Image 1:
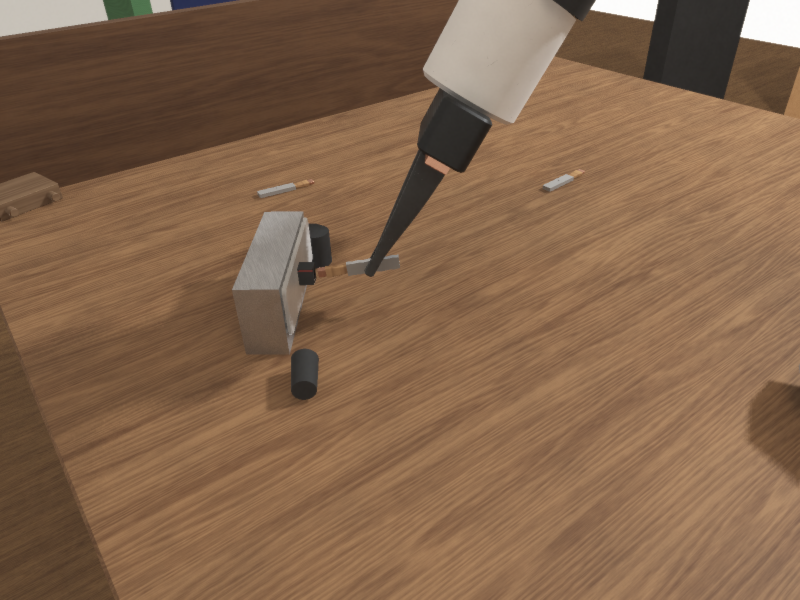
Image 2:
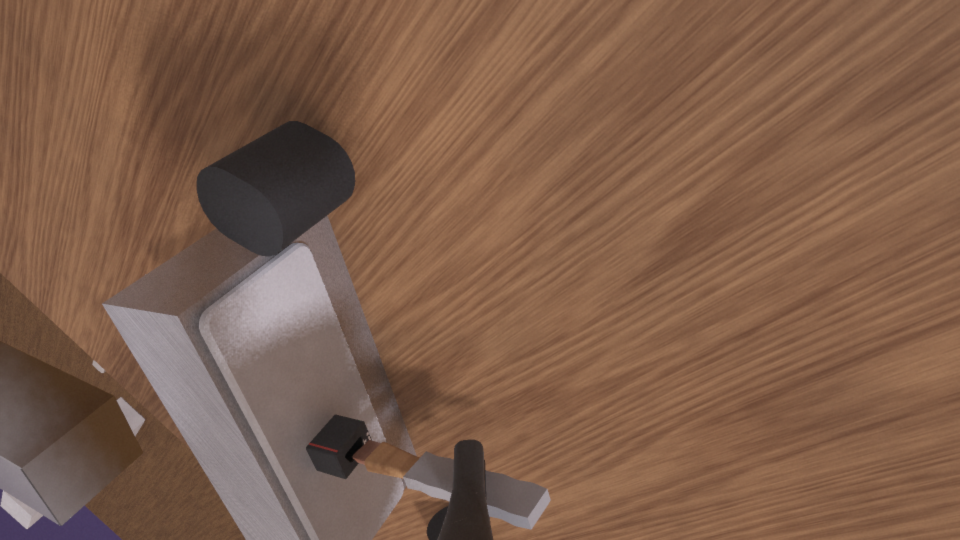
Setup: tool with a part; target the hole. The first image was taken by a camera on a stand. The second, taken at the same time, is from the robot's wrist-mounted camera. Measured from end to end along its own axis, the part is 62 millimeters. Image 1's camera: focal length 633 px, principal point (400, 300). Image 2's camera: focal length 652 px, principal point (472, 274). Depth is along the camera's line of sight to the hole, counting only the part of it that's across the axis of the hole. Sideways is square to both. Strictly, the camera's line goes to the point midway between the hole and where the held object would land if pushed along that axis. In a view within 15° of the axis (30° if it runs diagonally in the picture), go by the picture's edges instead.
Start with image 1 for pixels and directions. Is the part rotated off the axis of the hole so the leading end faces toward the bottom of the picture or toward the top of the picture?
down
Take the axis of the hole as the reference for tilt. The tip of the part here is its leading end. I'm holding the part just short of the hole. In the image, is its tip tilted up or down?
Down
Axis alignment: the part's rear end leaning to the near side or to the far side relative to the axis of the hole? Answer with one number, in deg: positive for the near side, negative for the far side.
-1
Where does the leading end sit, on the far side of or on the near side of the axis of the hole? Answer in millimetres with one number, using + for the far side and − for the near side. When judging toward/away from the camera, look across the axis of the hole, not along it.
0.1
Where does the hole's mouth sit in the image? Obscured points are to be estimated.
(314, 273)
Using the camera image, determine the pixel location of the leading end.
(318, 273)
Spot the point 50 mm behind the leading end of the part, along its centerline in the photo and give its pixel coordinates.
(383, 263)
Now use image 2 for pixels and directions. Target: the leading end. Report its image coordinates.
(362, 451)
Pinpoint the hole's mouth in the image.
(355, 450)
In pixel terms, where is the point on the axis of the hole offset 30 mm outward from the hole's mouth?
(438, 472)
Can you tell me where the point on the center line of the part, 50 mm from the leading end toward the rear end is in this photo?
(498, 495)
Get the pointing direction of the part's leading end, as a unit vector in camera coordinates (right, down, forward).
[-0.79, -0.05, 0.62]
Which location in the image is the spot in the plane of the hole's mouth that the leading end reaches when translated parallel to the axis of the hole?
(355, 449)
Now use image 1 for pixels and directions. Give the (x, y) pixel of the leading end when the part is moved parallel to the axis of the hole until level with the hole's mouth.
(314, 273)
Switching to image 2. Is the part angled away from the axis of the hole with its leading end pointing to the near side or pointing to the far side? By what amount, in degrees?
far side, 8°
